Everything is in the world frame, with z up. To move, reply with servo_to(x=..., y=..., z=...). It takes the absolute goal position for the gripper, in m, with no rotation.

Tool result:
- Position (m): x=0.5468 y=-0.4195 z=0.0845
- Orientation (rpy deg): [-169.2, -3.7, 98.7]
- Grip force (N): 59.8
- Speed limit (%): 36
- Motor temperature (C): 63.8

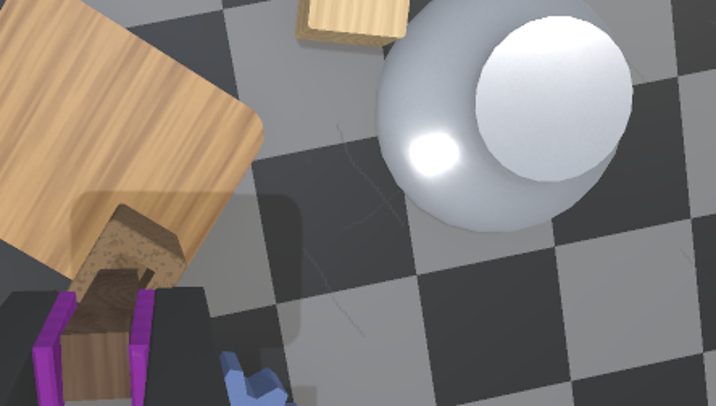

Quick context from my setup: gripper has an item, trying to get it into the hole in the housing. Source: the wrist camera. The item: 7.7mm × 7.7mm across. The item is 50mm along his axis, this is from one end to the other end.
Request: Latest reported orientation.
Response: [-169.2, -3.7, 98.7]

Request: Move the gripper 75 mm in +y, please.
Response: servo_to(x=0.5468, y=-0.3445, z=0.0845)
